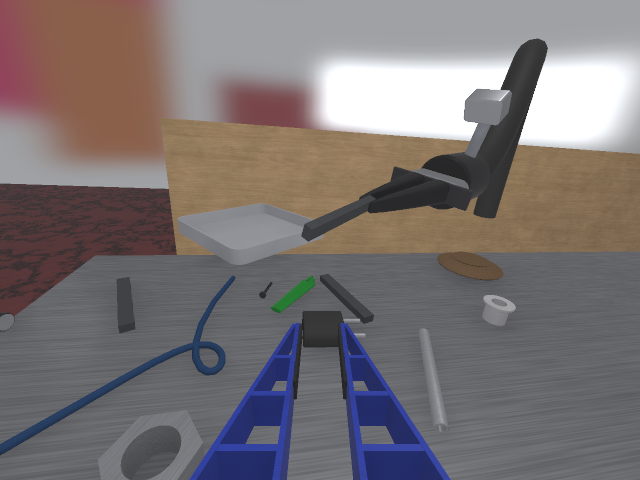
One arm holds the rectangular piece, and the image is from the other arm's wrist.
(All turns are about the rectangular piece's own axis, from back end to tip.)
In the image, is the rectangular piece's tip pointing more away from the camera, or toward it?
Toward
